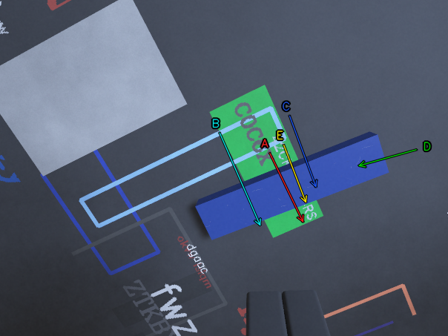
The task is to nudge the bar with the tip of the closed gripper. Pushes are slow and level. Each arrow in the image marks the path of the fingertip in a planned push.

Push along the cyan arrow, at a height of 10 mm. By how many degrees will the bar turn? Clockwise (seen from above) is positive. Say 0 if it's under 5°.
-32
